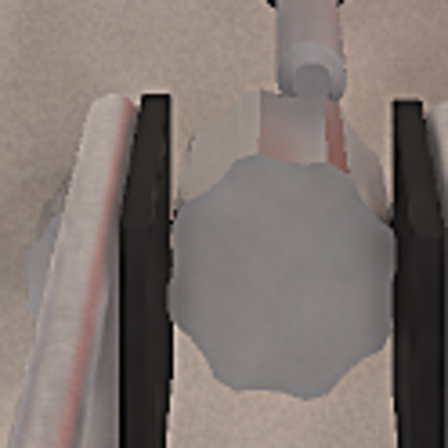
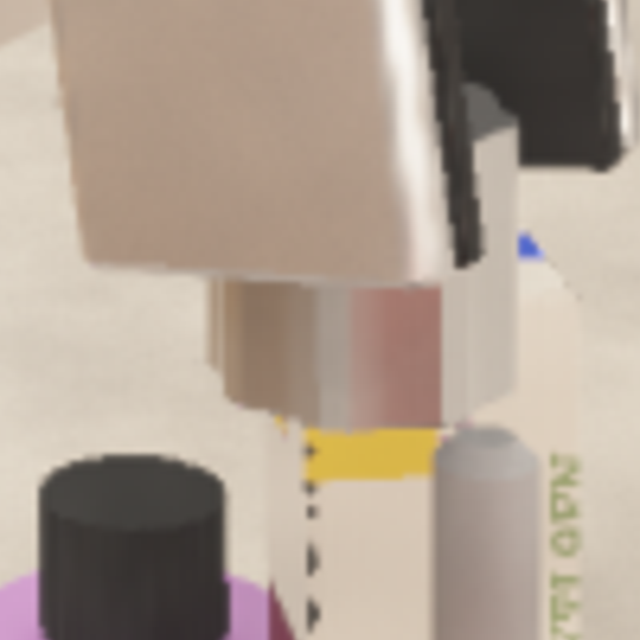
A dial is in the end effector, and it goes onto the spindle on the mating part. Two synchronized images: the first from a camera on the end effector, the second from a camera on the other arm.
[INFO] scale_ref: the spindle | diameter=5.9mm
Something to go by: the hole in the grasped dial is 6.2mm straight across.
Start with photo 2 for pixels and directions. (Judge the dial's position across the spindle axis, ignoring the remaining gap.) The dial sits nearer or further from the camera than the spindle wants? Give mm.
Further, 6.1 mm.

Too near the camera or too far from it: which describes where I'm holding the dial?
Too far from it.

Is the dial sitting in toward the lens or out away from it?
out

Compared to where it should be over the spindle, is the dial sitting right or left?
left

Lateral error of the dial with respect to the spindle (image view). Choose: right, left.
Left

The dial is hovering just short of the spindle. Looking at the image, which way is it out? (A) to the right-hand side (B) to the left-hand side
B
